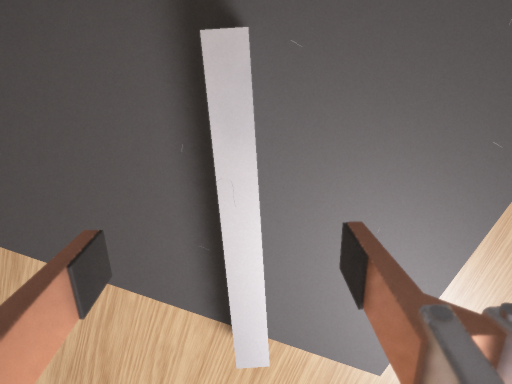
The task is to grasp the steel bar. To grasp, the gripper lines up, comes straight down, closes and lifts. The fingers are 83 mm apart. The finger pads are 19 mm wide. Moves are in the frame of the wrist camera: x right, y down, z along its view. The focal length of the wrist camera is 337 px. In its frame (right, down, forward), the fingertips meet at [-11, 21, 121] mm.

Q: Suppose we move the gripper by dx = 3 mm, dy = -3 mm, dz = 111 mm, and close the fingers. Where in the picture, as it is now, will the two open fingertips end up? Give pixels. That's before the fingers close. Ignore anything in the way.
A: [183, 219] and [304, 215]

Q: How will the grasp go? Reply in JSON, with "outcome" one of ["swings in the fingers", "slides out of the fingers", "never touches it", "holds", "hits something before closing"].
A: {"outcome": "holds"}
